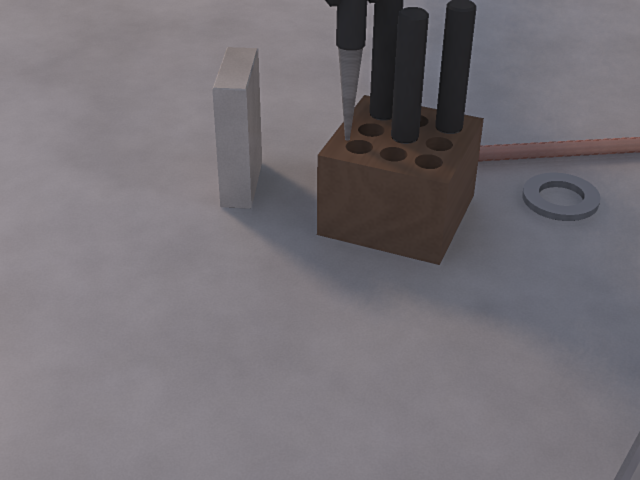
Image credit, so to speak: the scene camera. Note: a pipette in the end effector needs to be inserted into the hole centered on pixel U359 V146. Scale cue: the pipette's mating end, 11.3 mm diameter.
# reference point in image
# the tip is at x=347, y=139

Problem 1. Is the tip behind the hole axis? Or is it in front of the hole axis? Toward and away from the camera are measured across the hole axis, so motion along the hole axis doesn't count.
behind
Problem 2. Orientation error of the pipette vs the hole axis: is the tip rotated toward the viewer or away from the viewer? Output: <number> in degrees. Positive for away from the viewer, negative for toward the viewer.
-9
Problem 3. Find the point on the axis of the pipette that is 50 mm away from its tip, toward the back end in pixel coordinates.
x=351, y=34
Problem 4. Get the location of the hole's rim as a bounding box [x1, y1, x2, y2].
[345, 139, 372, 153]
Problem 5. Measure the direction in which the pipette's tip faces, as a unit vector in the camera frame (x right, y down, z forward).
[-0.02, 0.88, 0.47]
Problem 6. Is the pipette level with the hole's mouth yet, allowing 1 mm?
yes
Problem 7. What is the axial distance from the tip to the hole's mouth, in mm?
0.9 mm
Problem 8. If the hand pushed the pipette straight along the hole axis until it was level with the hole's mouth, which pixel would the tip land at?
x=347, y=141
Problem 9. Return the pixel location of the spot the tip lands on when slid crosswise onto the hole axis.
x=359, y=145
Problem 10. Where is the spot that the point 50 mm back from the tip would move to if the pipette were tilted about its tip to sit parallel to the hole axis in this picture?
x=350, y=40
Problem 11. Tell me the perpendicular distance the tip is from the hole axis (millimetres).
7.4 mm
